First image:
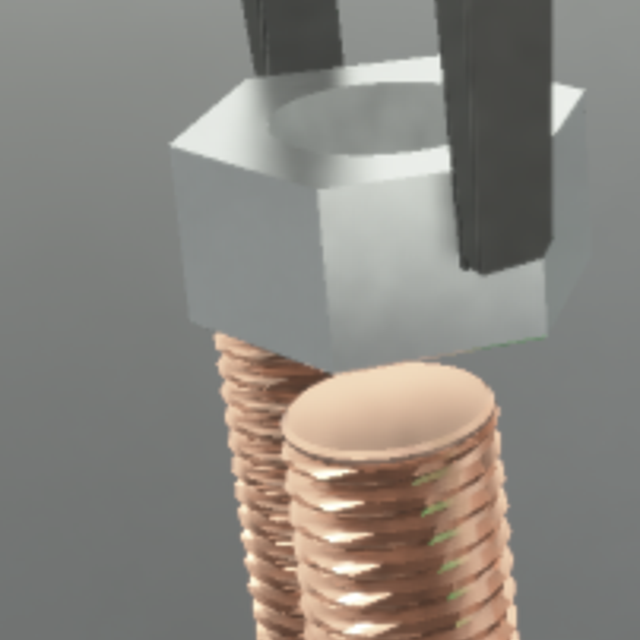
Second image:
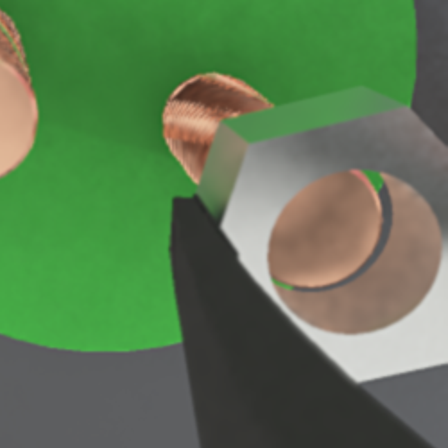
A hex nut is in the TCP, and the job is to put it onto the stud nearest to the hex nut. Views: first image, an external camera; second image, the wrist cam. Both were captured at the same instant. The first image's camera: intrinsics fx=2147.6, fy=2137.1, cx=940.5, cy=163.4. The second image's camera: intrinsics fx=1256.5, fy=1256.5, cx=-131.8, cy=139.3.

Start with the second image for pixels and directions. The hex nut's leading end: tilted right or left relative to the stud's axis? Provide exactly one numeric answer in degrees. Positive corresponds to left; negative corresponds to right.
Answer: 1

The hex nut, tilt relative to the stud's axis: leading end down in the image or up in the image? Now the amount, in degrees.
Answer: 1° down

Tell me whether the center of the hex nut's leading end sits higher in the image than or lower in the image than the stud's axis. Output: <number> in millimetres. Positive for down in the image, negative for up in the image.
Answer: -3.5

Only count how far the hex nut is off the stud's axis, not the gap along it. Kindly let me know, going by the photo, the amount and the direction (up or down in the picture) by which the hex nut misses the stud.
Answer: Up, 3.5 mm
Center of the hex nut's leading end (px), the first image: (398, 289)
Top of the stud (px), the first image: (388, 405)
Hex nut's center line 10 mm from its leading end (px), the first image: (390, 189)
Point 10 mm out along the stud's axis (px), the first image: (377, 306)
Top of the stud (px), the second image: (312, 224)
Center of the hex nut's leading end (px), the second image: (314, 218)
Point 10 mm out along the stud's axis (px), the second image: (332, 244)
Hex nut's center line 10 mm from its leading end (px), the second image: (336, 238)
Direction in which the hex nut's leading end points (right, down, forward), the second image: [0.07, -0.18, 0.98]
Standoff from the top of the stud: 9.8 mm
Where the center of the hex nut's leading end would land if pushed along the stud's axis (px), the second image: (295, 200)
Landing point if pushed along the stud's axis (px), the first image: (408, 384)

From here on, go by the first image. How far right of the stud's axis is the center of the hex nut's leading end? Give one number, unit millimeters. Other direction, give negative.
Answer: 2.0
